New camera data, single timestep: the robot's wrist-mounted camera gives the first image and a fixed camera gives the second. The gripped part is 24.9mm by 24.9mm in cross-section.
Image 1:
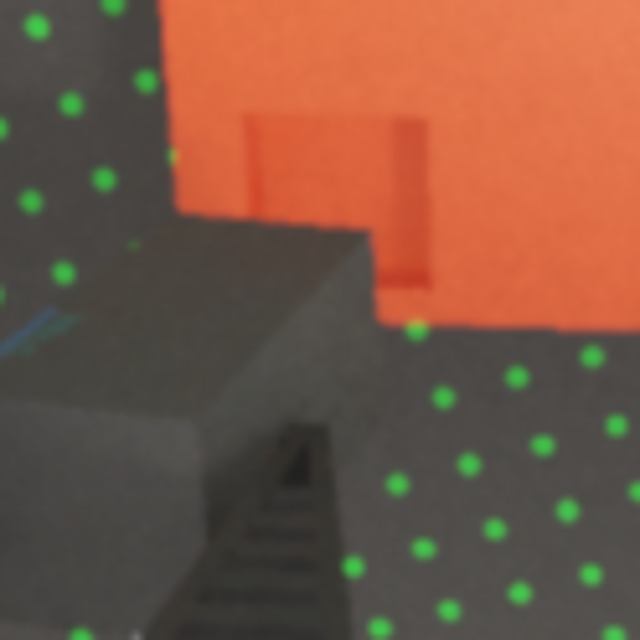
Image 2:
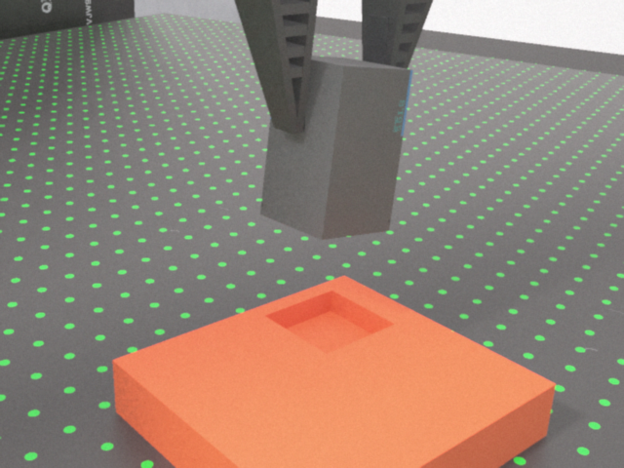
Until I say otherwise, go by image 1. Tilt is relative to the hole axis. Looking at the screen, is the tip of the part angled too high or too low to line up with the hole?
Too high

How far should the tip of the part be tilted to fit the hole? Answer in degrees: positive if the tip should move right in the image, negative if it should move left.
-8.6°

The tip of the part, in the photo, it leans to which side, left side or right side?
right

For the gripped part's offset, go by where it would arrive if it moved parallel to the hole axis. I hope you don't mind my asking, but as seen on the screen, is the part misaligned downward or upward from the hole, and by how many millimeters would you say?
Downward, 3.9 mm
